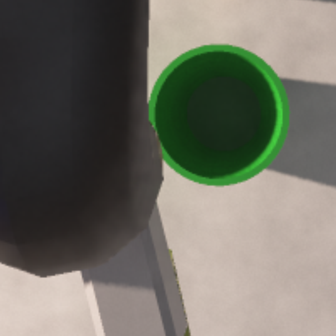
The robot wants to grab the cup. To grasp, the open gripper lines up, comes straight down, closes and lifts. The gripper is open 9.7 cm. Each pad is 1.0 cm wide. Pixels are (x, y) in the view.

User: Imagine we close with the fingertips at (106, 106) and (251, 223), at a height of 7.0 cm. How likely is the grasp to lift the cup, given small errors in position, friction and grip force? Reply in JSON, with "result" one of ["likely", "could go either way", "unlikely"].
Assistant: {"result": "unlikely"}
